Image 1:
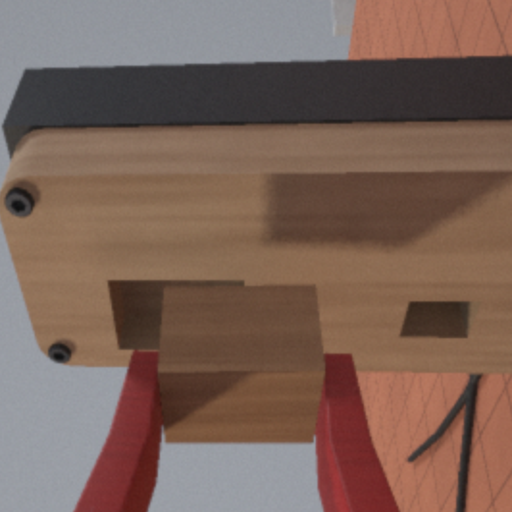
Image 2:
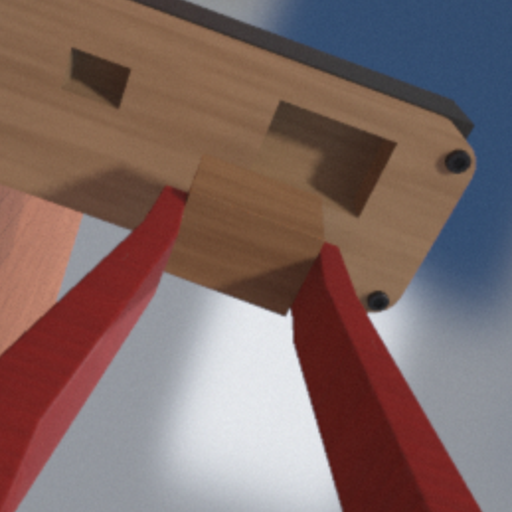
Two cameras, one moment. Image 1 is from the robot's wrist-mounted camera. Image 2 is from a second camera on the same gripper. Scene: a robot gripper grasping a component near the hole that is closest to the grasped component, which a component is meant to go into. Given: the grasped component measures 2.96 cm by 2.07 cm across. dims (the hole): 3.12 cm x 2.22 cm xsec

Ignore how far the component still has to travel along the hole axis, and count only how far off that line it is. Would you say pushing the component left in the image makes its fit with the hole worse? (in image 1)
No

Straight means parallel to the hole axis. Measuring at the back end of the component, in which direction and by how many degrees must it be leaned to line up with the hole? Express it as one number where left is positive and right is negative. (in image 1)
+2.1°

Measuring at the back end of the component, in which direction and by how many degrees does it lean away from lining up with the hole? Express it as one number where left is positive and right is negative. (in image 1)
-2.1°

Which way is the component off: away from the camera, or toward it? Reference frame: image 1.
toward

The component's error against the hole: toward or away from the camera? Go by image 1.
Toward
